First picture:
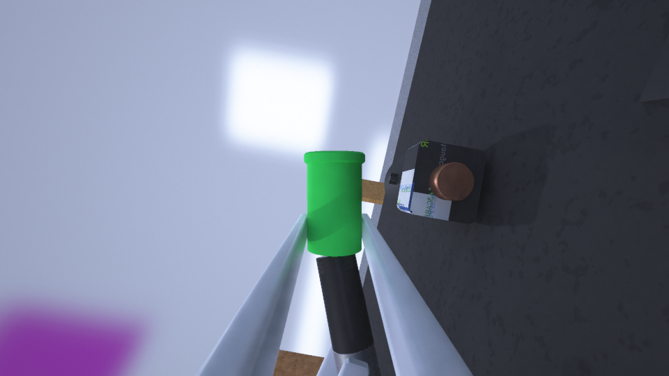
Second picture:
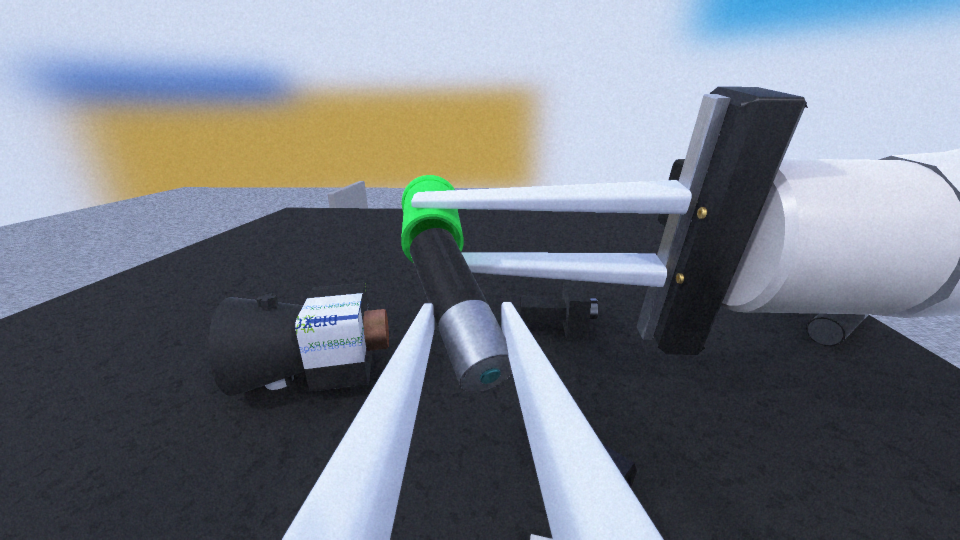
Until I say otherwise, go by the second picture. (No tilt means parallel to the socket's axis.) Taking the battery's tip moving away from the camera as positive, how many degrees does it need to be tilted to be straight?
12°
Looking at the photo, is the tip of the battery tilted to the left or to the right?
To the left.
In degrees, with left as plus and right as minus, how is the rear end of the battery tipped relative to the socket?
-14°
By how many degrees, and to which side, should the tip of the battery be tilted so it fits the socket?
14° to the right
